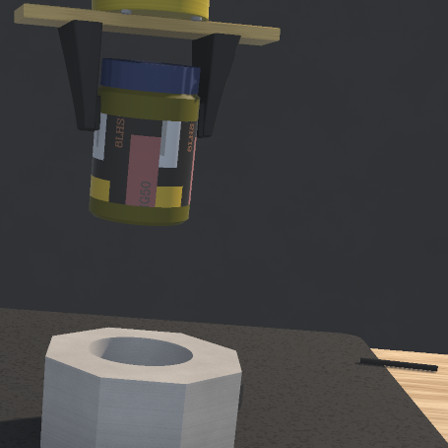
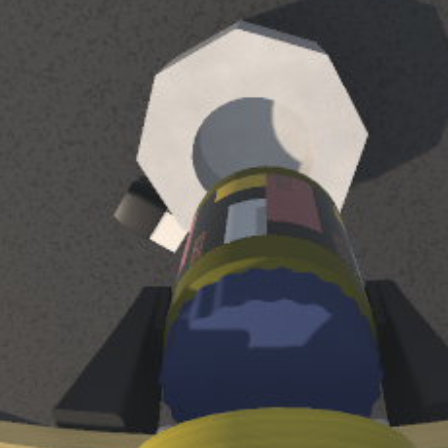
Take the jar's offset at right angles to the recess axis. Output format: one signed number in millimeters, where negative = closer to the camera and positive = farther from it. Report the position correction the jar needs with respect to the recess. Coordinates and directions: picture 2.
-4.1
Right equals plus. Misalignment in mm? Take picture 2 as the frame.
5.3 mm
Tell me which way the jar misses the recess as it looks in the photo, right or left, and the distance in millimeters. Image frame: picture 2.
Right, 5.3 millimeters
